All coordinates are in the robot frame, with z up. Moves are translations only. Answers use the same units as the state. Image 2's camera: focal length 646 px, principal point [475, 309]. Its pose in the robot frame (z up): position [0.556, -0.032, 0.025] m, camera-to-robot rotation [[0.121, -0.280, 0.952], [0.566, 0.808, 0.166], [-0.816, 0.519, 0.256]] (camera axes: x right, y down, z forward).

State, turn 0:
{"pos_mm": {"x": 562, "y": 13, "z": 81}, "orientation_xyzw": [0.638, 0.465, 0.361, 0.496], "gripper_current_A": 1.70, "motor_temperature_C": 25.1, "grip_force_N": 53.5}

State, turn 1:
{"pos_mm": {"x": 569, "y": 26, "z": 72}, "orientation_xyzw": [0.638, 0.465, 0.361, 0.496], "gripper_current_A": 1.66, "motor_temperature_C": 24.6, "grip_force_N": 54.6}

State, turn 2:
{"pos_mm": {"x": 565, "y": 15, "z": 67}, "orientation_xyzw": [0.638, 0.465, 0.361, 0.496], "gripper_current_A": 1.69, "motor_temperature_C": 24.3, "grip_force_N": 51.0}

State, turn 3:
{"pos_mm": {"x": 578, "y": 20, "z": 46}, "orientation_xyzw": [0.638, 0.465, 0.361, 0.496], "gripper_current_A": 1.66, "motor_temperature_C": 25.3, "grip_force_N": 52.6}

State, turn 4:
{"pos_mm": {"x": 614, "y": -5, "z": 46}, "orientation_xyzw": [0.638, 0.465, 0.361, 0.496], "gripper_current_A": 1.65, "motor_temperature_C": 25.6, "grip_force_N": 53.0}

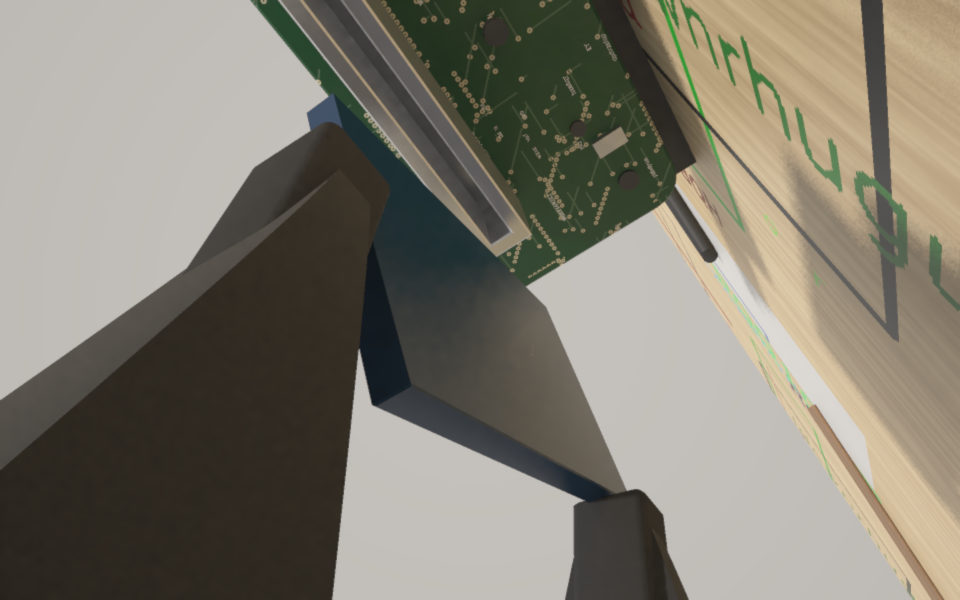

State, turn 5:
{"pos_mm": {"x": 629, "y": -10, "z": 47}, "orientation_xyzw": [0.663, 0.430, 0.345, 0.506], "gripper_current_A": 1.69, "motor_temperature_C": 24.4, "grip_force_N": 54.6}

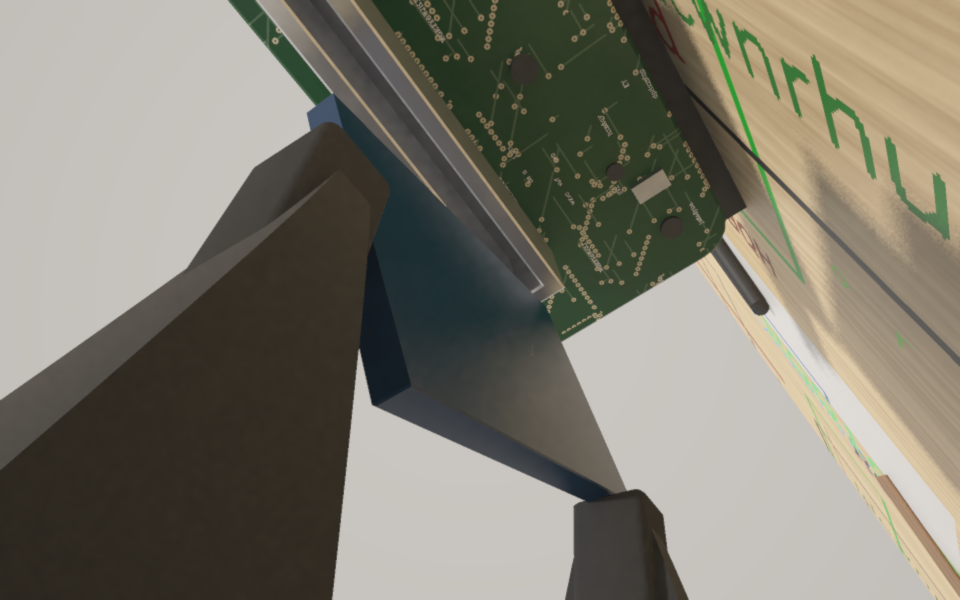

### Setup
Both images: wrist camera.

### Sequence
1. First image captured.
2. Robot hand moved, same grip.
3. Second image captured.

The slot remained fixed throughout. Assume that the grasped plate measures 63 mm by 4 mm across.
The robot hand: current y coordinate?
-10 mm

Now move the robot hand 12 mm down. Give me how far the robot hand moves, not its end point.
{"x": 0, "y": 0, "z": -12}
